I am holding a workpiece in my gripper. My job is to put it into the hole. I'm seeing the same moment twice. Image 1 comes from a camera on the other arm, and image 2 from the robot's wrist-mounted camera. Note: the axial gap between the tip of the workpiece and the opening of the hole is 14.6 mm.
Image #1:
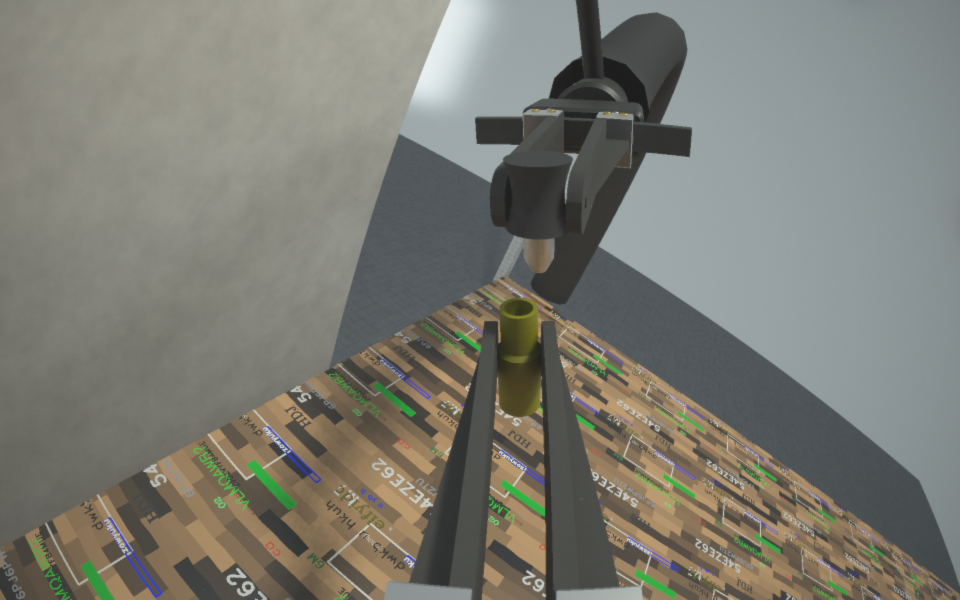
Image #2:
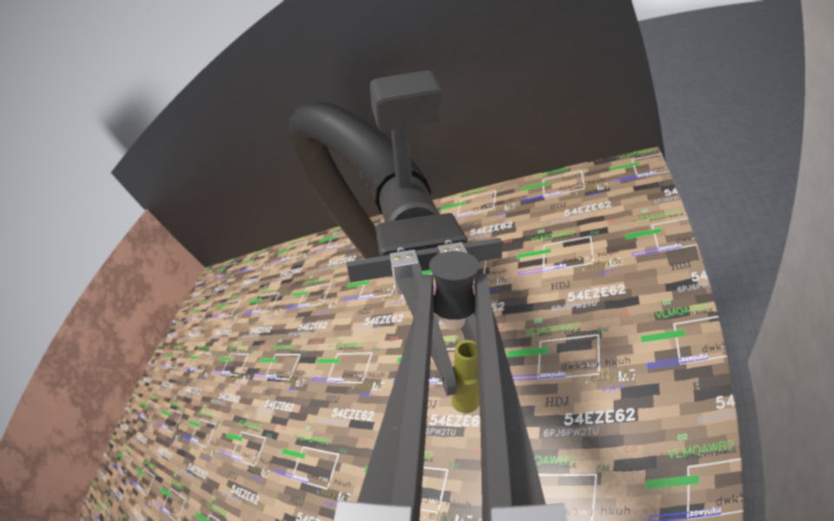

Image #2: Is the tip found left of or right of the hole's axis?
Left
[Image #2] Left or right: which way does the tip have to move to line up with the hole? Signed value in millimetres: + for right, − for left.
+6.4
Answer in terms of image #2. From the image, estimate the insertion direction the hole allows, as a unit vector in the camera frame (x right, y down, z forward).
[0.06, 0.82, 0.57]
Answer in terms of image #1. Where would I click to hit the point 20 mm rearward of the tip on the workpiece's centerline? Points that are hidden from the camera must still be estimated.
(538, 207)
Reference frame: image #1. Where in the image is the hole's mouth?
(518, 307)
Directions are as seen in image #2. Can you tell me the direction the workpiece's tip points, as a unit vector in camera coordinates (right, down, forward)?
[0.06, 0.82, 0.57]
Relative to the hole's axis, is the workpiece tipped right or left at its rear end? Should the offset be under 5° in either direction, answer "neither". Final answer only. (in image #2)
neither
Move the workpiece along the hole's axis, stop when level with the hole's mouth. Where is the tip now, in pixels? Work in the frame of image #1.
(538, 309)
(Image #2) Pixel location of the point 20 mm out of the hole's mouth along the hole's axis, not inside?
(469, 318)
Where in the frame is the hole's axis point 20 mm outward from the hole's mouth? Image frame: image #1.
(517, 251)
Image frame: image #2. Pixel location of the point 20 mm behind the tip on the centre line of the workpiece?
(454, 293)
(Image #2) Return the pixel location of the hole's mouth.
(468, 349)
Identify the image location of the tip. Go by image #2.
(454, 328)
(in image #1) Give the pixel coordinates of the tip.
(538, 269)
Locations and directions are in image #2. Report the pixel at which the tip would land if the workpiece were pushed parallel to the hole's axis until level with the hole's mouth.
(454, 350)
